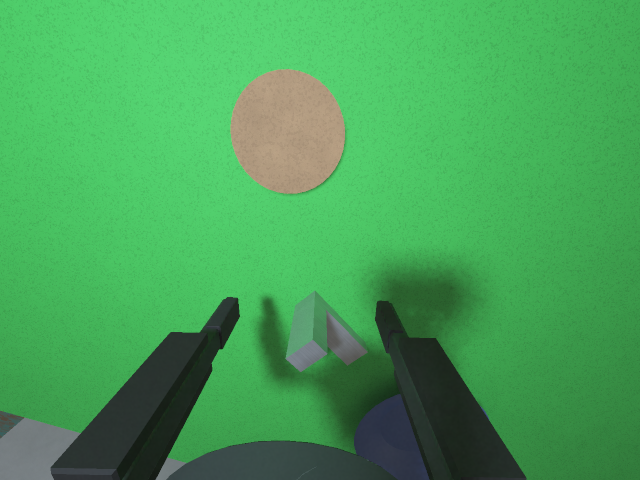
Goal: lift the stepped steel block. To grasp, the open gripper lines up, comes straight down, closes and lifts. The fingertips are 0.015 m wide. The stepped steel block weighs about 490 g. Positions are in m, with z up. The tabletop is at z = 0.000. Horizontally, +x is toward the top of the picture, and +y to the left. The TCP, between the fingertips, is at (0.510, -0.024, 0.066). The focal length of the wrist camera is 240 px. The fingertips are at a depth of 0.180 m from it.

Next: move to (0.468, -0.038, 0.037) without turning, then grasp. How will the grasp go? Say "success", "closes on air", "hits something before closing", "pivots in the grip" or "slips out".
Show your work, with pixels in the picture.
Open fingertips: (269, 329) and (380, 331)
Their height above the table: 0.037 m
Way in: clear.
The fingers overlap it by 0.036 m from their tips.
Width at the pads: 0.032 m
Once gripped, the pads press on it head-on.
Weight: about 490 g
Center of mass: (322, 329), 0.018 m horizontally from the middle of where it's gripped
The pads can hold that.
Answer: success

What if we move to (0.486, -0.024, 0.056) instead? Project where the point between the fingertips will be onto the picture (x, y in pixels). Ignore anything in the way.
(308, 327)

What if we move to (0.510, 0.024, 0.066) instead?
(243, 308)

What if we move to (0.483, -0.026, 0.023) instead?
(312, 306)

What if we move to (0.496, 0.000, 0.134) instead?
(251, 412)
